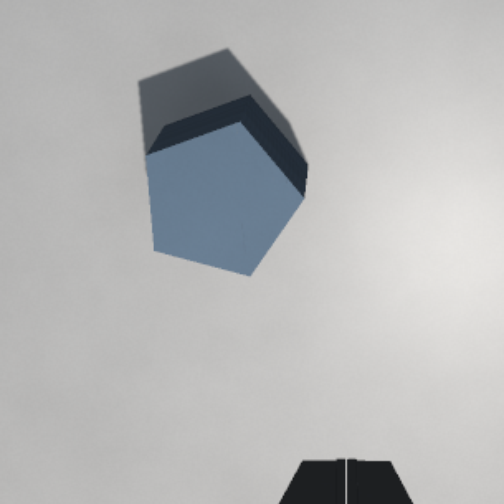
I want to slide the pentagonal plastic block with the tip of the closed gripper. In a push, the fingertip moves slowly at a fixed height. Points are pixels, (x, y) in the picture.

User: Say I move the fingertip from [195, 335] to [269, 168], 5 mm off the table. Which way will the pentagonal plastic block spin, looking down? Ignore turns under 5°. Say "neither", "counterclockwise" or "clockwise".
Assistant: counterclockwise
